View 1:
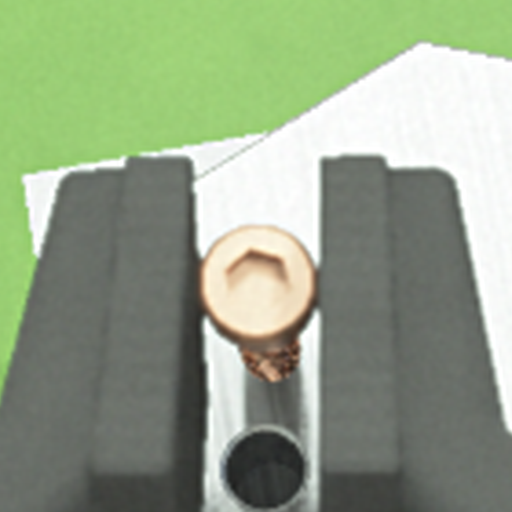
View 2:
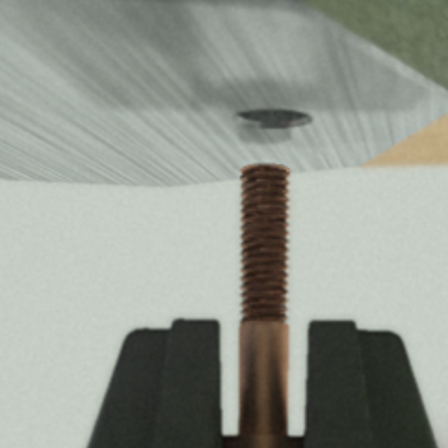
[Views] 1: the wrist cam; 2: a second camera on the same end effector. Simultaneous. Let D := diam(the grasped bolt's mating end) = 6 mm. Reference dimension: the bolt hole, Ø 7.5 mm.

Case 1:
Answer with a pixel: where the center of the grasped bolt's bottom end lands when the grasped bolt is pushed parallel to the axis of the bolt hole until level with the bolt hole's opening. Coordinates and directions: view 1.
[272, 357]
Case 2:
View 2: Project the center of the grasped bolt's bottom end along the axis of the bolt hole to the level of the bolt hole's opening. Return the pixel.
[265, 141]
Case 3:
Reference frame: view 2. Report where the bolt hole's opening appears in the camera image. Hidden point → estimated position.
[272, 119]
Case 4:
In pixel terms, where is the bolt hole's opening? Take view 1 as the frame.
[265, 469]
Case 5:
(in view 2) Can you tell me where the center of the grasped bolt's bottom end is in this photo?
[265, 169]
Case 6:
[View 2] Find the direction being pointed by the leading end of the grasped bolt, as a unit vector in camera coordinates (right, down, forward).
[0.01, -1.00, 0.08]
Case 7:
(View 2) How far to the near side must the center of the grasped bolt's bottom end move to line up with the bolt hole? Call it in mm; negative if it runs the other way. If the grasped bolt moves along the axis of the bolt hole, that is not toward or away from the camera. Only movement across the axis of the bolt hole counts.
11
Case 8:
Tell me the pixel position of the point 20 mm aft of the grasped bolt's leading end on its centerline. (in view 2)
[263, 343]
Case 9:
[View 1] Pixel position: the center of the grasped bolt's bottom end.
[271, 350]
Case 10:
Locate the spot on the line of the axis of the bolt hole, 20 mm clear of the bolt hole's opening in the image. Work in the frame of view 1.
[257, 433]
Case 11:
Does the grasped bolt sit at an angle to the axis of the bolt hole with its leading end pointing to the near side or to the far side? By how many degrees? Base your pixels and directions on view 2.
far side, 3°
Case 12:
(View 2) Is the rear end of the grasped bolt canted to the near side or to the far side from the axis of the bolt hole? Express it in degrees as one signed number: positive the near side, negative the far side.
3
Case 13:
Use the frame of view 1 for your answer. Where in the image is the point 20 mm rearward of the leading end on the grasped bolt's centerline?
[264, 314]
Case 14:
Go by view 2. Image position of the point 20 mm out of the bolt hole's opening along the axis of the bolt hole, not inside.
[271, 312]
